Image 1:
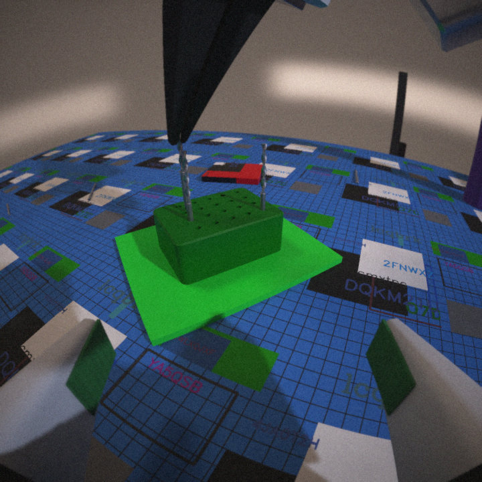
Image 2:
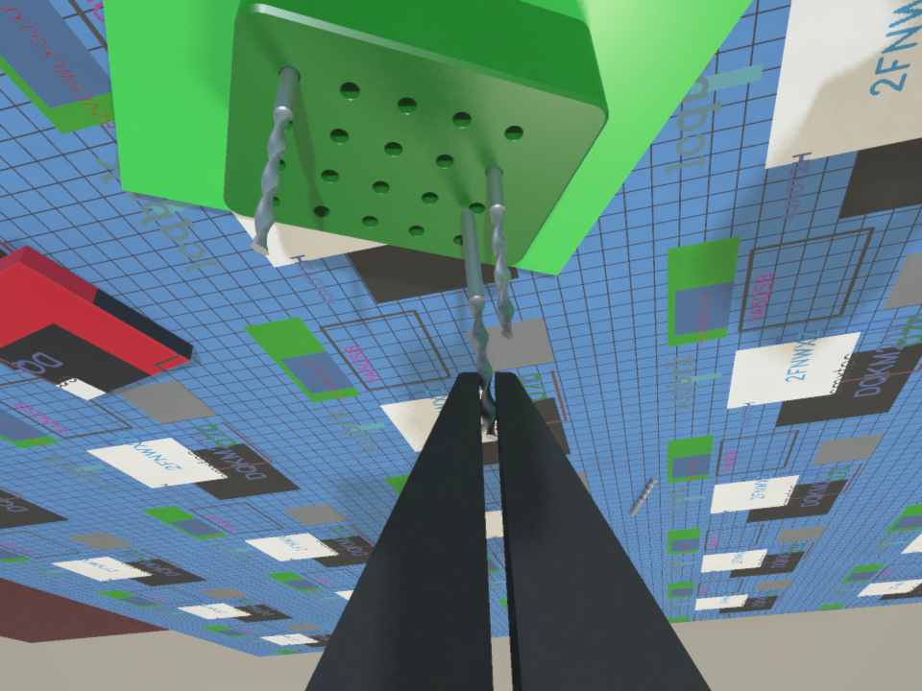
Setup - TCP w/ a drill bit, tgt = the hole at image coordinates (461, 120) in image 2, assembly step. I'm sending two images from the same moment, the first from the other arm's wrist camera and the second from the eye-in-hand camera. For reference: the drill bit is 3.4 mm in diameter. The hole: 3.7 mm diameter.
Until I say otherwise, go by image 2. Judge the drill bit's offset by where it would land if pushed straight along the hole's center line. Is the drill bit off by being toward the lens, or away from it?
Away from the lens, 24 mm.

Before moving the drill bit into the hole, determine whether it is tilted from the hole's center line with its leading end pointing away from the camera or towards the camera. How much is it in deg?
1° away

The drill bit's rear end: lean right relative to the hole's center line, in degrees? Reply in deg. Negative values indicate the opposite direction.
+2

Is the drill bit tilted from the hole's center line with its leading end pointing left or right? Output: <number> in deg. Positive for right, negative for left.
-2
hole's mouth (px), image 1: (215, 222)
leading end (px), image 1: (187, 208)
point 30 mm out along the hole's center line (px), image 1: (212, 174)
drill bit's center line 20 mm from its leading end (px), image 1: (183, 180)
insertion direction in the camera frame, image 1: [0.01, 0.84, 0.54]
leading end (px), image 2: (467, 213)
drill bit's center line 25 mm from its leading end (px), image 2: (476, 298)
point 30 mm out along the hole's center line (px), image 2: (467, 230)
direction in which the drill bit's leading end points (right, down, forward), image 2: [-0.07, -0.82, 0.56]
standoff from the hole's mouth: 2 mm
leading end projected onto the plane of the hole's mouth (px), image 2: (466, 206)
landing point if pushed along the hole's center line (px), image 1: (187, 211)

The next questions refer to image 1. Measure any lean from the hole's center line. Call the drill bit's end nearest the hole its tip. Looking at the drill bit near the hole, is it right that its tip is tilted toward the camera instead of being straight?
No

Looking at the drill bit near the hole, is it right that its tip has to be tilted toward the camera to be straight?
Yes
